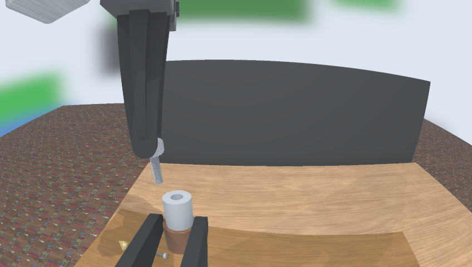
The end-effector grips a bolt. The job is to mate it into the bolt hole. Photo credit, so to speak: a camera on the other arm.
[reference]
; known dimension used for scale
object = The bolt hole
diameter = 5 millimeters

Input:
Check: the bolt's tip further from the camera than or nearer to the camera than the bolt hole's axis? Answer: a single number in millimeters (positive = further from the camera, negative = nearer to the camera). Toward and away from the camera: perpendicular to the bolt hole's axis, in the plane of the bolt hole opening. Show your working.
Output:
Tip at [159, 182], bolt hole at [176, 197]
Gap along the axis ≈ 0.6 mm
Pushed straight in, it lands at [159, 183]
Its miss has a component of 15.2 px further from the camera
Scale that way ≈ 1.06 px/mm
Offset = 15.2 / 1.06 = 14.3 mm
Answer: +14.3

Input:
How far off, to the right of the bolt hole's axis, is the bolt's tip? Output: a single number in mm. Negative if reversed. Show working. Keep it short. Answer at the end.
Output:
Tip at [159, 182], bolt hole at [176, 197]
Gap along the axis ≈ 0.6 mm
Pushed straight in, it lands at [159, 183]
Its miss has a component of 15.8 px to the left
Scale that way ≈ 2.36 px/mm
Offset = 15.8 / 2.36 = 6.7 mm
Answer: -6.7

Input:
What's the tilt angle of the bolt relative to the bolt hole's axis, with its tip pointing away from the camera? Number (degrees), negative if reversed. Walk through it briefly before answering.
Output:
Tip at [159, 182]
10 mm back along its center line: [155, 163]
If it were straight, that would be at [156, 160]
The difference has a component of 2.0 px nearer to the camera
At about 0.79 px/mm, that's 2.0 / 0.79 = 2.5 mm
Its tail end leans asin(2.5 / 10) = 14° that way, so its tip points further from the camera
Answer: +14

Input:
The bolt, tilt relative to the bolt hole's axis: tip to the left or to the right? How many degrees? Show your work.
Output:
Tip at [159, 182]
10 mm back along its center line: [155, 163]
If it were straight, that would be at [156, 160]
The difference has a component of 1.6 px to the left
At about 2.32 px/mm, that's 1.6 / 2.32 = 0.7 mm
Its tail end leans asin(0.7 / 10) = 4° that way, so its tip points to the right
Answer: right, 4°
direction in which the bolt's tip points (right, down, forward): [-0.03, 0.88, 0.47]
